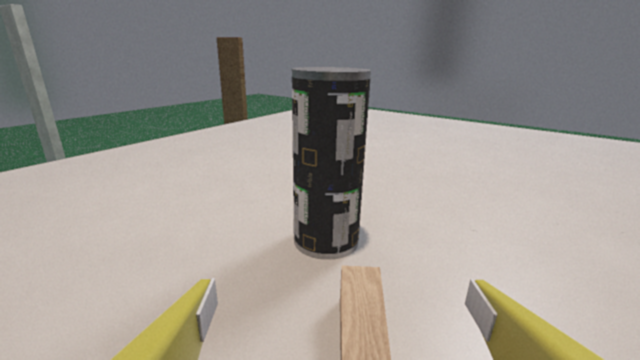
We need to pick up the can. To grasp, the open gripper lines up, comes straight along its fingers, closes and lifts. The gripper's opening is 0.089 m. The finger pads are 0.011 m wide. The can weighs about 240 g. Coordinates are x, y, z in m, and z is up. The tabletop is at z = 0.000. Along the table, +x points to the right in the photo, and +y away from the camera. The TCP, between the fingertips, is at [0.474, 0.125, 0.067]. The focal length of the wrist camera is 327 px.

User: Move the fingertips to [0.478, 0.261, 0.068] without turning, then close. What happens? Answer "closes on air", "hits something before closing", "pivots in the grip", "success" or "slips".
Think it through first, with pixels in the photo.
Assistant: Open fingertips: [276, 162] and [396, 164]
Their height above the table: 0.068 m
Way in: clear.
The fingers overlap it by 0.024 m from their tips.
Width at the pads: 0.052 m
Once gripped, the pads press on it about 10° from head-on.
Weight: about 240 g
Center of mass: [328, 163]
The pads can hold that.
Answer: success
